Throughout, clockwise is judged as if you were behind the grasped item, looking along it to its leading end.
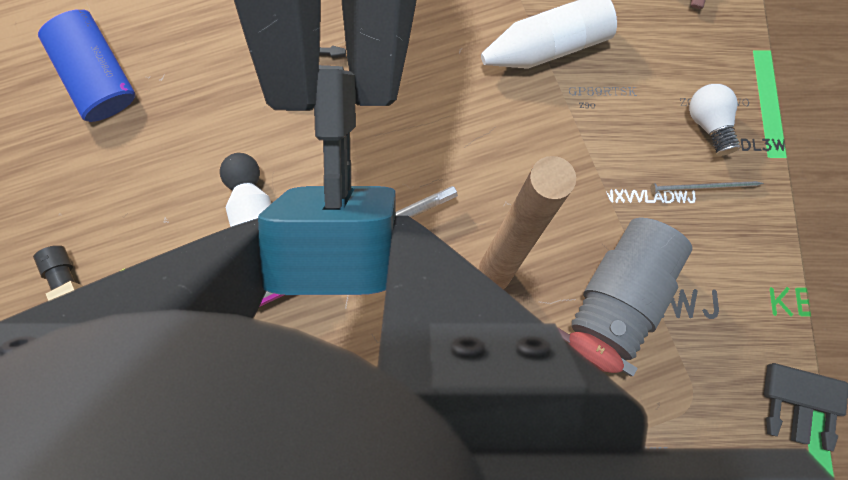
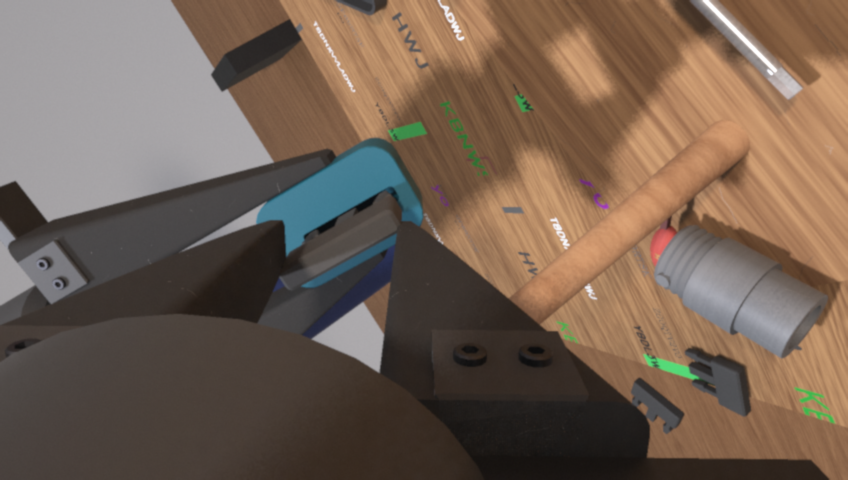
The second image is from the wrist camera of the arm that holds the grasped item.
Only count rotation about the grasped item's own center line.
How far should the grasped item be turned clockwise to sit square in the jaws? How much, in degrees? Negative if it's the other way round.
30.4
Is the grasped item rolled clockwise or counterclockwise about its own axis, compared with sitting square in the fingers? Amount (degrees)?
Counterclockwise, 30.4 degrees
